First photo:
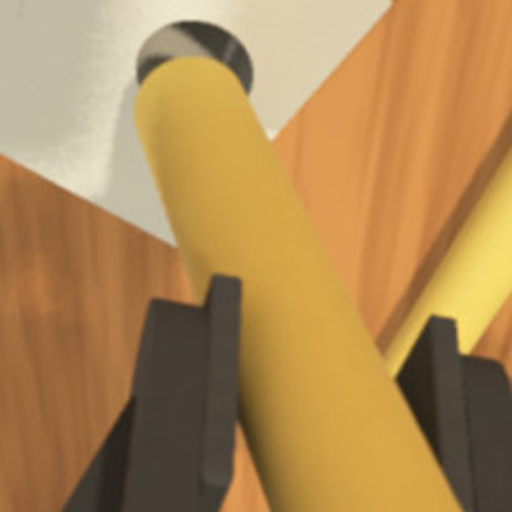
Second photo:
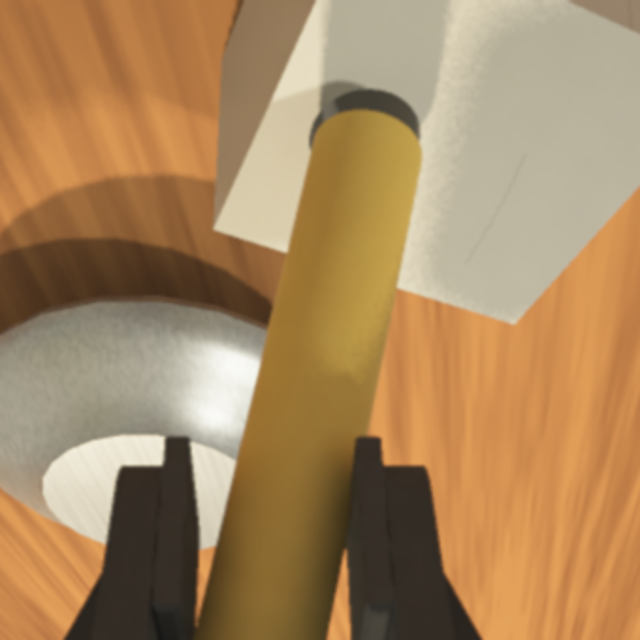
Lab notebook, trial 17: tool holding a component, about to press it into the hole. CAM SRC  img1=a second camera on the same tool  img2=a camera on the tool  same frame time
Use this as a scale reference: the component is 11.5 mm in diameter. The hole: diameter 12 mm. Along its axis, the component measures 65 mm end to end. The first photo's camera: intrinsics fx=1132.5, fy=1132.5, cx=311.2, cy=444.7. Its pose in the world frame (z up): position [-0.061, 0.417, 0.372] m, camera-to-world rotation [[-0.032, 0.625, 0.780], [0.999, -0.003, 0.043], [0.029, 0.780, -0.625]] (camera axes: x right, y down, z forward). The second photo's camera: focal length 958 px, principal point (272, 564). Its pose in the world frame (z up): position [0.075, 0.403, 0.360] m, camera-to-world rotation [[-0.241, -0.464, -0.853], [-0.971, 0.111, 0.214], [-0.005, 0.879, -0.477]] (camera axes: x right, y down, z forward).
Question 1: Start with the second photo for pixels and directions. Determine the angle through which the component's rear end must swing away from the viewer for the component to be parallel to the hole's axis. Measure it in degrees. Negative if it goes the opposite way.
-9

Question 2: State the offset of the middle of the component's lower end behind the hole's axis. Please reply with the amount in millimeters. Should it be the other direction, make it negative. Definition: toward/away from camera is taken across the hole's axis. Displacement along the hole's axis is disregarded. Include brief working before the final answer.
The second photo: leading end at (367, 152), hole at (364, 139)
The first photo: leading end at (190, 111), hole at (194, 73)
Let g be the gap along the axis, d the offset away from the second photo's camera, and s the offset to the right in the second photo
s ≈ 0.2 mm
In the second photo it looks 1.3 mm out along the axis: 0.61 g + 0.79 d = 1.3
In the first photo it looks 3.7 mm out along the axis: 0.55 g - 0.84 d = 3.7
Solving: g = 4.2 mm, d = -1.6 mm
=> -1.6

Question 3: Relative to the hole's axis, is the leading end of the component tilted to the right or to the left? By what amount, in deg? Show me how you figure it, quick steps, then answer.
Leading end at (367, 152)
50 mm back along its center line: (267, 607)
If it were straight, that would be at (394, 578)
The difference has a component of 134.5 px to the left
At about 11.9 px/mm, that's 134.5 / 11.9 = 11.3 mm
Its rear end leans asin(11.3 / 50) = 13° that way, so its leading end points to the right
=> Right, 13°

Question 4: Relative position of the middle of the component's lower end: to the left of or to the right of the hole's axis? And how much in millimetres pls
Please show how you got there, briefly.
Leading end at (367, 152), hole at (364, 139)
Gap along the axis ≈ 4.2 mm
Pushed straight in, it lands at (365, 126)
Its miss has a component of 2.1 px to the right
Scale that way ≈ 9.44 px/mm
Offset = 2.1 / 9.44 = 0.2 mm
=> Right, 0.2 mm

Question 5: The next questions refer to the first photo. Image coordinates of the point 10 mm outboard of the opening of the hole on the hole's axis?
(191, 133)

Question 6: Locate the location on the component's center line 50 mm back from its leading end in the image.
(332, 442)

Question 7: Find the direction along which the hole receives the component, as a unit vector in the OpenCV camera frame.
[-0.03, -0.78, 0.62]

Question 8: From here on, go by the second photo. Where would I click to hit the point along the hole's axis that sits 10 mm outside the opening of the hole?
(368, 204)

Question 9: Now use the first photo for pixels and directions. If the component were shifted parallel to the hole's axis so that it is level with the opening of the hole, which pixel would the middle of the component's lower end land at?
(191, 87)
